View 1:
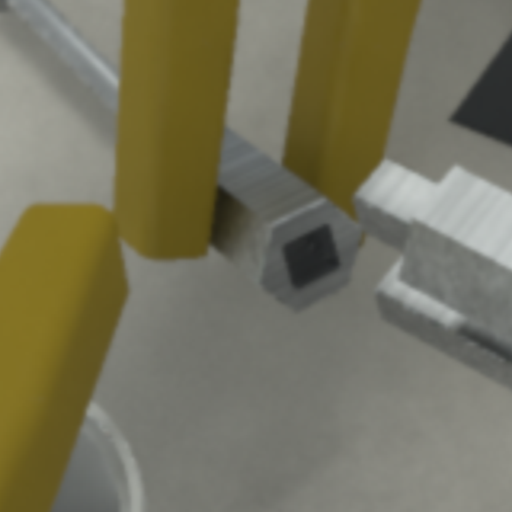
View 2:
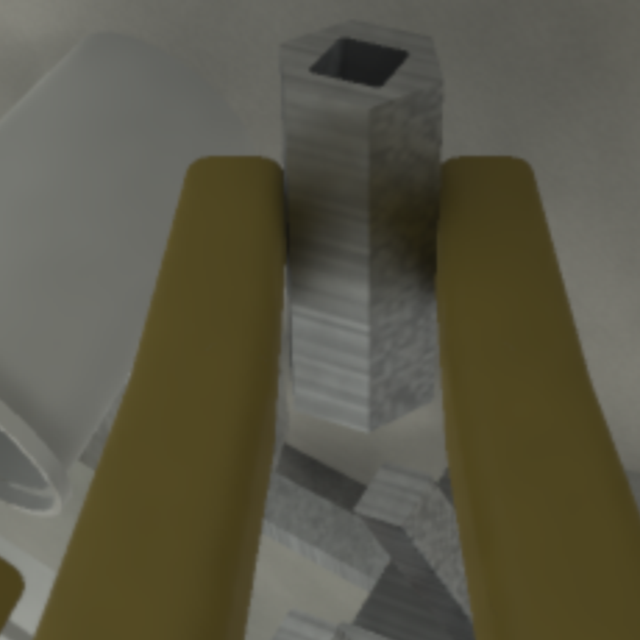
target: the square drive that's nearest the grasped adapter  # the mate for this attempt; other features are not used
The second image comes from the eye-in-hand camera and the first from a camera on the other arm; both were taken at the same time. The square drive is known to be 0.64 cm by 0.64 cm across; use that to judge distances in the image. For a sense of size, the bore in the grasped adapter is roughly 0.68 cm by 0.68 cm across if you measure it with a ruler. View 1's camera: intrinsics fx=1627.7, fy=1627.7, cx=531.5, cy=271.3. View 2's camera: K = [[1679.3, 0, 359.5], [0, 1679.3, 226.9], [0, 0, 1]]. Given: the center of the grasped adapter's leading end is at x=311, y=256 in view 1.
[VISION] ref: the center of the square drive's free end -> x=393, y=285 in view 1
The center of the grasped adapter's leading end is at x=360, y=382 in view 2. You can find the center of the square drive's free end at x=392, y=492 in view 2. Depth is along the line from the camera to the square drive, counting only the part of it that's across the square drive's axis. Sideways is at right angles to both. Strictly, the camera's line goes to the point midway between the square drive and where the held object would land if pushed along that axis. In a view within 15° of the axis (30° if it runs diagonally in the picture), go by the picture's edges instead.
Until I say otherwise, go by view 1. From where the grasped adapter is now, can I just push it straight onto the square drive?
Not yet. Tilt the grasped adapter's tail end 6 degrees toward the bottom of the picture and 26 degrees nearer to the camera, pivoting on its leading end. Turn it 12 degrees clockwise, as seen from its tail end. Shift the grasped adapter 1.7 mm toward the top of the picture and 3.8 mm nearer to the camera. Then push it straight on.
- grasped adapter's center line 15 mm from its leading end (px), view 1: x=253, y=211
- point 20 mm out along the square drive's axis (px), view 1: x=258, y=212
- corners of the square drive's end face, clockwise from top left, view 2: x=384, y=460, x=433, y=474, x=401, y=526, x=352, y=511
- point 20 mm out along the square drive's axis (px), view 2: x=303, y=370
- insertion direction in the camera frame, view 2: [0.42, 0.66, 0.62]
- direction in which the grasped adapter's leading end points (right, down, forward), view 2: [0.00, 0.82, 0.58]
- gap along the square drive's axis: 12.9 mm
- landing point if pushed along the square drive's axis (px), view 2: x=414, y=459
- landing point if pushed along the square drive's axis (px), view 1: x=398, y=304
